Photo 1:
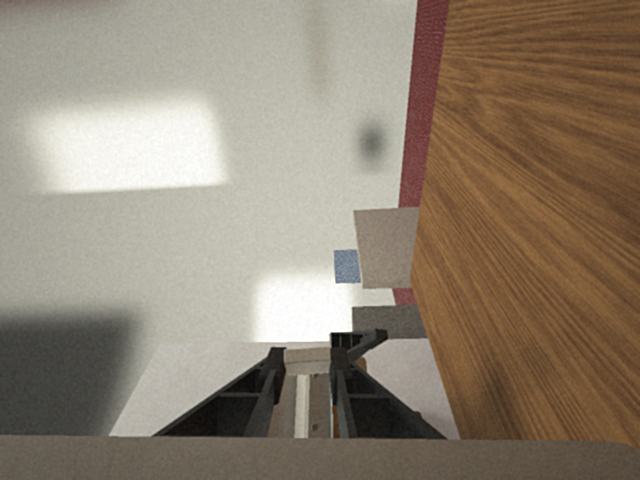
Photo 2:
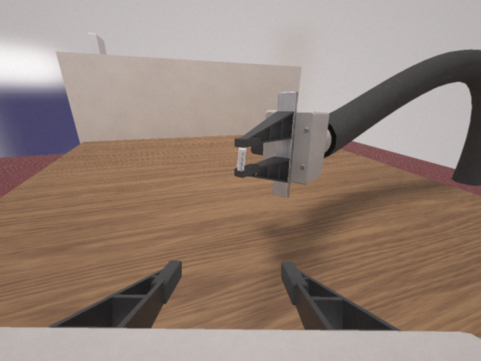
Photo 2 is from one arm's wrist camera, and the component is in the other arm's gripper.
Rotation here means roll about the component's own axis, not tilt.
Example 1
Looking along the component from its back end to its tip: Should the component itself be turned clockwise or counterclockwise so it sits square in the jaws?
Clockwise
